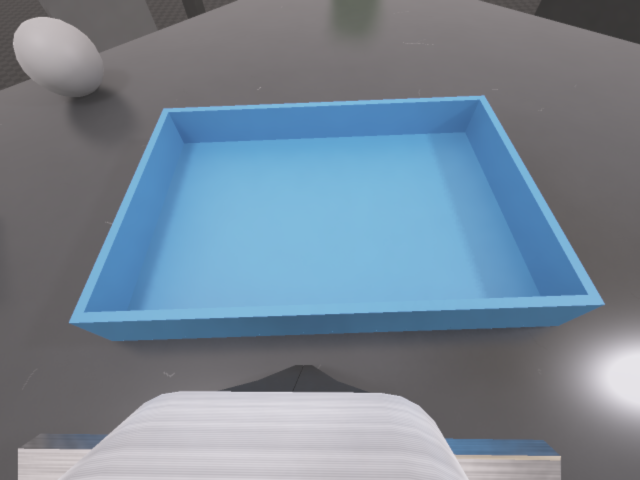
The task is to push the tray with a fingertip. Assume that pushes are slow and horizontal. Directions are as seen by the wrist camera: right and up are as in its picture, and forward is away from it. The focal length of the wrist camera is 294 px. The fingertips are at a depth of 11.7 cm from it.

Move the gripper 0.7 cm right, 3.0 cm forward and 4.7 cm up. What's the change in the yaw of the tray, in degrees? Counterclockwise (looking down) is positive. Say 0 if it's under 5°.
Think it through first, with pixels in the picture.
The push goes from (304, 374) to (321, 253).
In the picture, it goes mostly up.
The center of mass is at (327, 206).
The push's line passes through the center of mass.
Pushing up, through the center of mass, slides it with almost no turn.
Answer: 0
